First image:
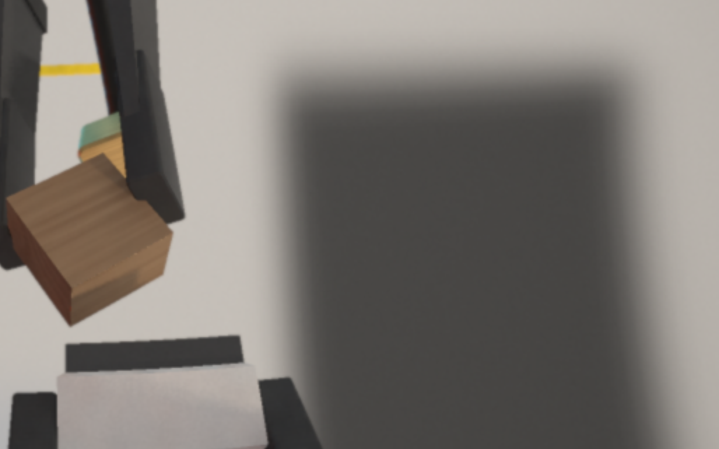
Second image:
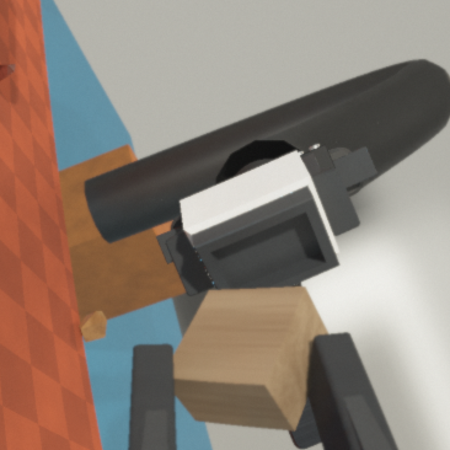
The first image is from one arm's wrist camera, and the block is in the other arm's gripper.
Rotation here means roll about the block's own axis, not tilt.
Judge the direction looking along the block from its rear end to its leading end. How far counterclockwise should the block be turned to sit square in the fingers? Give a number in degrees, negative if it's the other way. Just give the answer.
-29
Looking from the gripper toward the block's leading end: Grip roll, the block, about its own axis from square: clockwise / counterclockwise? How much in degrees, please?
29° counterclockwise
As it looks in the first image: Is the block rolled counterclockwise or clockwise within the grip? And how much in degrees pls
29° clockwise
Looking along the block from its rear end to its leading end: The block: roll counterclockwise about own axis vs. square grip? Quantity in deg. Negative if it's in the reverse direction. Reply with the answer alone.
29
